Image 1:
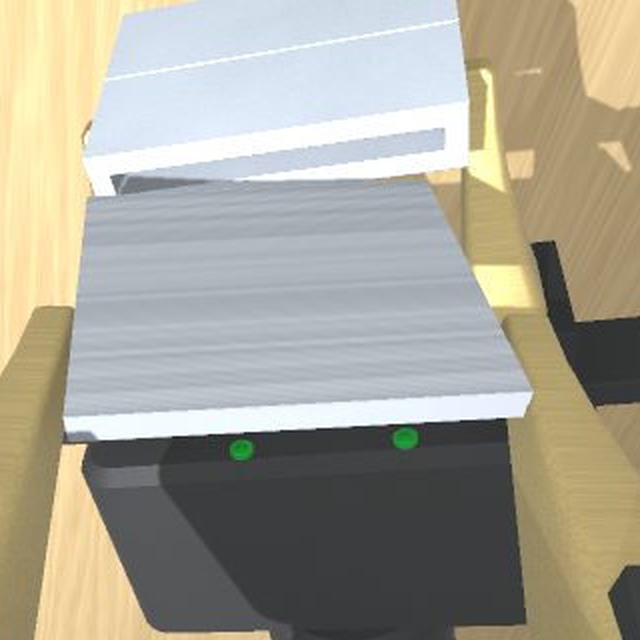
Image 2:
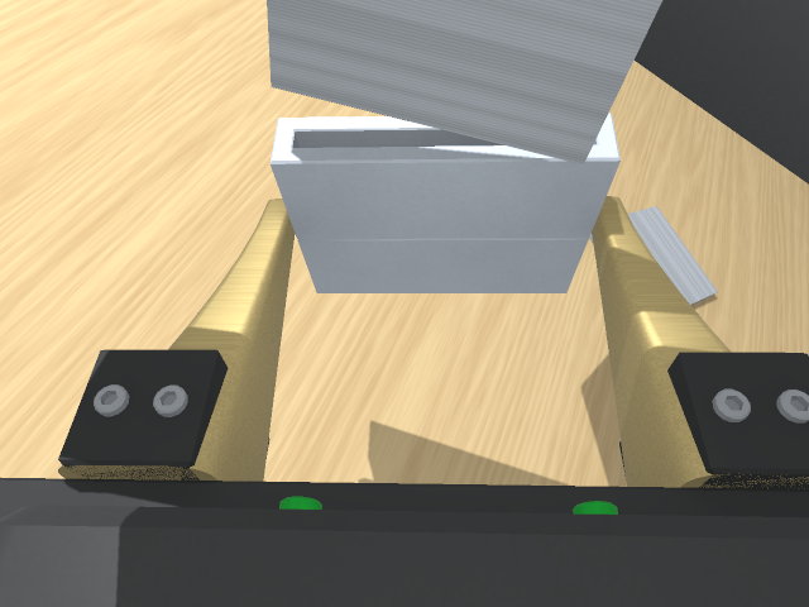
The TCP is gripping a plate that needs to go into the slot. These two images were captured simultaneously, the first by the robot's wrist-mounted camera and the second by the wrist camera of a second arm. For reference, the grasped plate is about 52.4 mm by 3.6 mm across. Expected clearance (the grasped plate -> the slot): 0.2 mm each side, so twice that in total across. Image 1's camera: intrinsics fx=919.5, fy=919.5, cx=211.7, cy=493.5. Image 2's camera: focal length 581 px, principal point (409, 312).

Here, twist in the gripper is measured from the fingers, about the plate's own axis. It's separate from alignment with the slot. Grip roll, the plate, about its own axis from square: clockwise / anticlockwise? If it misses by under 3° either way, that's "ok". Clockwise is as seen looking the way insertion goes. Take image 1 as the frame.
ok
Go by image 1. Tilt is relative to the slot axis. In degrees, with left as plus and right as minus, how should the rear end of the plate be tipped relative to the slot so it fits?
+8°
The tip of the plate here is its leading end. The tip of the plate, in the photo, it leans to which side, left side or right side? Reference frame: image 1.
left
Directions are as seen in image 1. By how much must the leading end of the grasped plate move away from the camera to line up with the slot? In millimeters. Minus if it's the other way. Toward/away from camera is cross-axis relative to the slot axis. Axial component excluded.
-2.4
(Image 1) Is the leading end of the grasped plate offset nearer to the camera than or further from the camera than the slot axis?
Further
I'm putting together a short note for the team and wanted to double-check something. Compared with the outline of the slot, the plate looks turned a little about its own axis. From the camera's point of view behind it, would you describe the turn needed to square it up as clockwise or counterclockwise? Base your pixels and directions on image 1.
Counterclockwise
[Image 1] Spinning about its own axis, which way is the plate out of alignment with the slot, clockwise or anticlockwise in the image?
It's out clockwise.
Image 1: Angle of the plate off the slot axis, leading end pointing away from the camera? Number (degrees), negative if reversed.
12
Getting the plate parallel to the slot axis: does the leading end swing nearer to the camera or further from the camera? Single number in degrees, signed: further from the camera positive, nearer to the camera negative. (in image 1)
-12
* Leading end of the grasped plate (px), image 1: (256, 198)
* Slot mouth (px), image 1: (272, 164)
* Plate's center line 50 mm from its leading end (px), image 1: (294, 392)
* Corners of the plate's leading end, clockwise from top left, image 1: (87, 195), (425, 178), (423, 200), (89, 217)
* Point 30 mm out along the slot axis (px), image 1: (260, 295)
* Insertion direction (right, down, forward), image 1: [0.09, -0.81, 0.58]
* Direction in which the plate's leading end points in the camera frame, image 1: [-0.05, -0.68, 0.73]
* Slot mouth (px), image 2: (442, 136)
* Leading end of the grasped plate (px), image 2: (428, 120)
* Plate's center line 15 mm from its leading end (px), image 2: (446, 31)
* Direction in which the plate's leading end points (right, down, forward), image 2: [-0.14, 0.59, 0.79]
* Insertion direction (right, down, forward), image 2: [0.04, 0.46, 0.89]
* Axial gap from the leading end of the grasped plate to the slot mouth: 5.6 mm
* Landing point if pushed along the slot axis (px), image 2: (429, 144)
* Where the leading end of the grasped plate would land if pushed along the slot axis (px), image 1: (259, 176)
